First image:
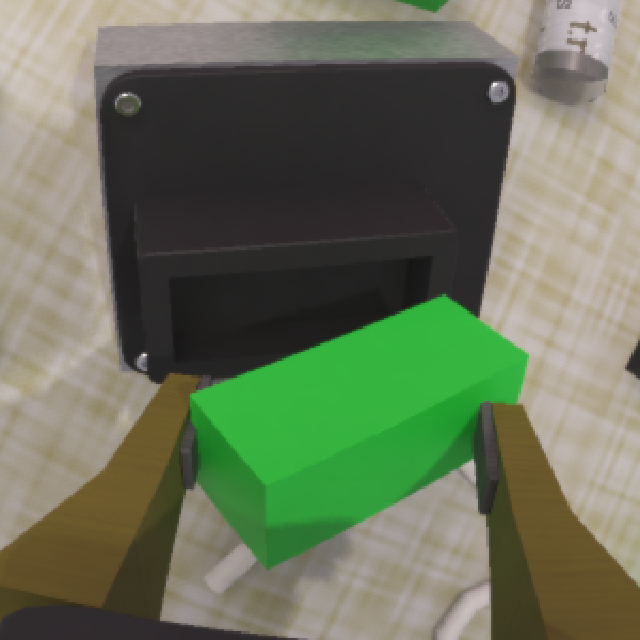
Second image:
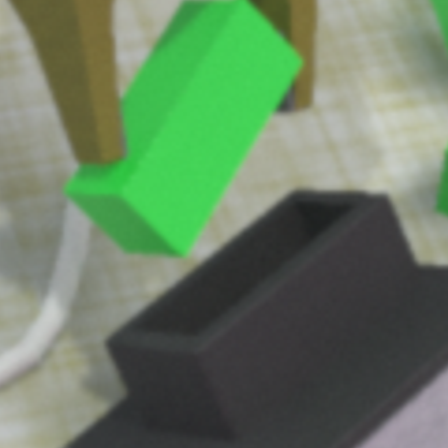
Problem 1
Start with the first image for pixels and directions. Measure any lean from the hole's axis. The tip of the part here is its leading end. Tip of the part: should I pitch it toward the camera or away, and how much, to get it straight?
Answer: Away, 7°
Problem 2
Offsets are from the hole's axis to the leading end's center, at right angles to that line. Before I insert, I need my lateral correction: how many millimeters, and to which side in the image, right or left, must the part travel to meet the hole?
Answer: 0.8 mm, right
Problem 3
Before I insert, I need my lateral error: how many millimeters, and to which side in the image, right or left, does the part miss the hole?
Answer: 0.8 mm, left
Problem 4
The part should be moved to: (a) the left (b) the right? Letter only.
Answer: b
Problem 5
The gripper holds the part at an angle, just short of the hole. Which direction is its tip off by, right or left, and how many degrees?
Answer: Left, 21 degrees
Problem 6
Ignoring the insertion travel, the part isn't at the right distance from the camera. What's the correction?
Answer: Move it farther from the camera.
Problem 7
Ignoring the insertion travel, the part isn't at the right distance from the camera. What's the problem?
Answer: It's too close to the camera.
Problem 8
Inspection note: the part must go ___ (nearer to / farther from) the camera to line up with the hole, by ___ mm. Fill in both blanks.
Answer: Farther from, 3.4 mm
